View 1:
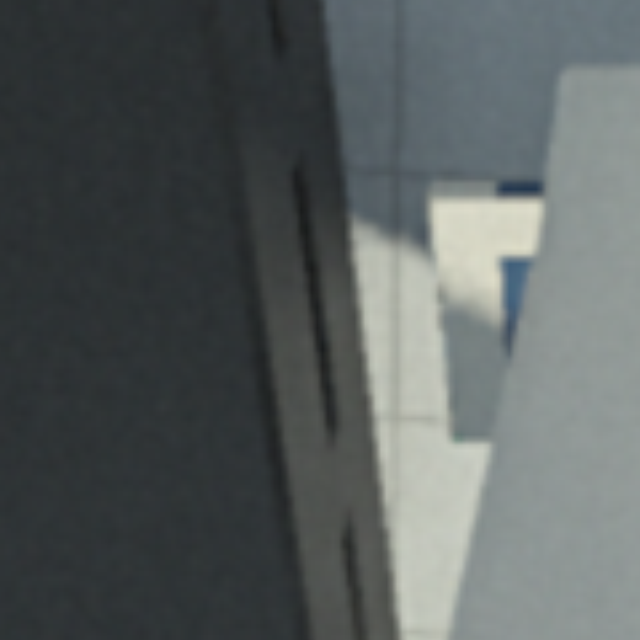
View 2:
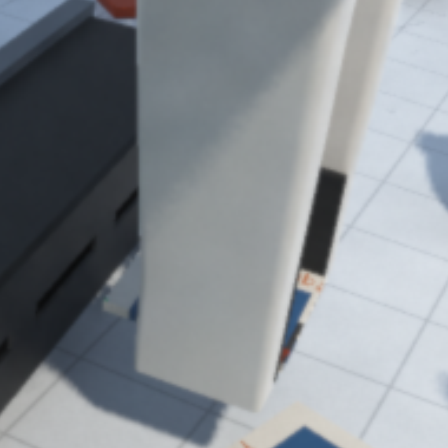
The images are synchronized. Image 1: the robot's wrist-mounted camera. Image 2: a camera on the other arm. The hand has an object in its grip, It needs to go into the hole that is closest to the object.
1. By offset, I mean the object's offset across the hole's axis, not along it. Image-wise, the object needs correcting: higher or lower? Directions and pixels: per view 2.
Lower

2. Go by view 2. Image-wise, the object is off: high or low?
High

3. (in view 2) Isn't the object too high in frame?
Yes

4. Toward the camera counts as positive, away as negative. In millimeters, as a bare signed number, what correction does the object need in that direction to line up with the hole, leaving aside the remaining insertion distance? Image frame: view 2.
-1
